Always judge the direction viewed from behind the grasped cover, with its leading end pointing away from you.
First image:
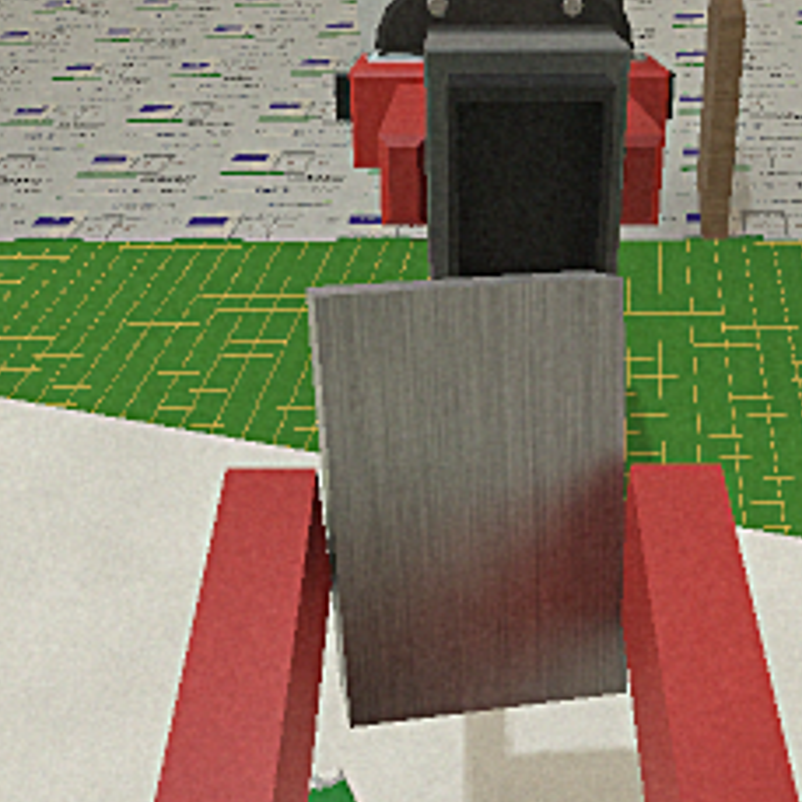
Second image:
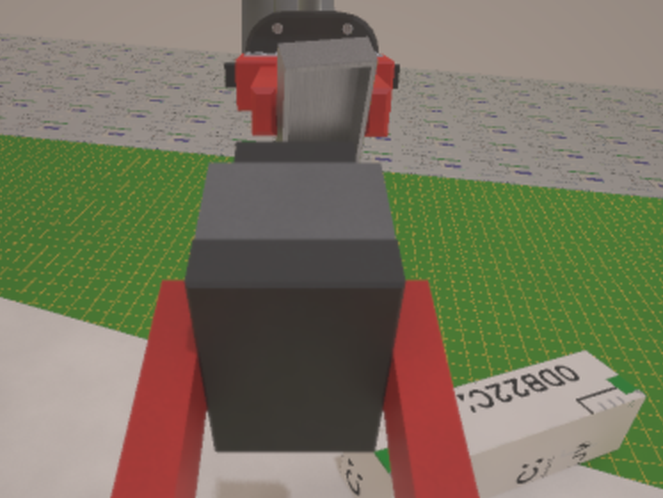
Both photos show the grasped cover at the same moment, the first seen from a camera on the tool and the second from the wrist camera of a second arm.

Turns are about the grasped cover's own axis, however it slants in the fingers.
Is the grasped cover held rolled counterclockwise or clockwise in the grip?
Counterclockwise

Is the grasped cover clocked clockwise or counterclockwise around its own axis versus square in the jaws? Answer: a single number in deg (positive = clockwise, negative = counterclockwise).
-2.2

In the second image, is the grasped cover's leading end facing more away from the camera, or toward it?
Toward
